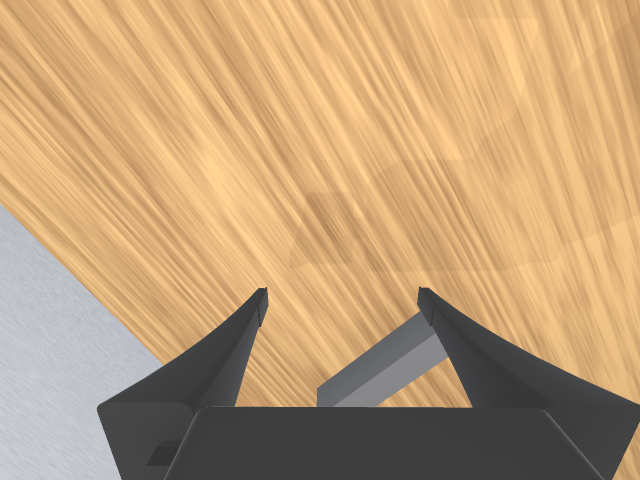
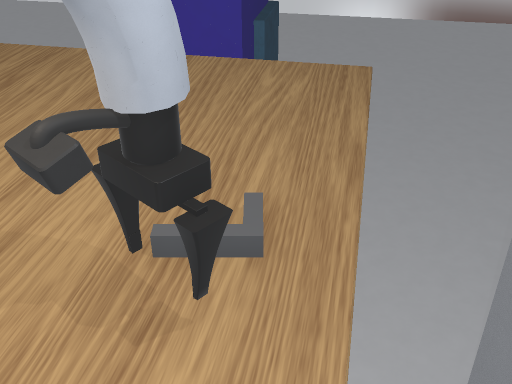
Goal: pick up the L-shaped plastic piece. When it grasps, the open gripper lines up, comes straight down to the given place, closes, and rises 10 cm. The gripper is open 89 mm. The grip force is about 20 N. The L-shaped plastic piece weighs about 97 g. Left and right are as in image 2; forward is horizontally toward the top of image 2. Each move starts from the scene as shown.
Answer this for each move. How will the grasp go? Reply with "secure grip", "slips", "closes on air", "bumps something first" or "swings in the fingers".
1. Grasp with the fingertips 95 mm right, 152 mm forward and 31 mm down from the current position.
slips
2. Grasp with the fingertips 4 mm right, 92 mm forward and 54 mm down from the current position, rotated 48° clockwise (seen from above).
bumps something first
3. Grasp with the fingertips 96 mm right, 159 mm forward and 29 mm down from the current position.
closes on air
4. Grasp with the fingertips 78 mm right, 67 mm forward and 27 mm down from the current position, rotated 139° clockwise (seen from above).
bumps something first
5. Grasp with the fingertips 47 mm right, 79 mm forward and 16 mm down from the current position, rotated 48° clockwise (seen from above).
secure grip
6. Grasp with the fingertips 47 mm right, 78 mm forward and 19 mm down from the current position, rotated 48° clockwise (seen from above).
secure grip
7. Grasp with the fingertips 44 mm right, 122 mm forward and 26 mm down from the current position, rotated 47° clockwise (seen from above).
bumps something first
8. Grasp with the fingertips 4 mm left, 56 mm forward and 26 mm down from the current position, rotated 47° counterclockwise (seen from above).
closes on air
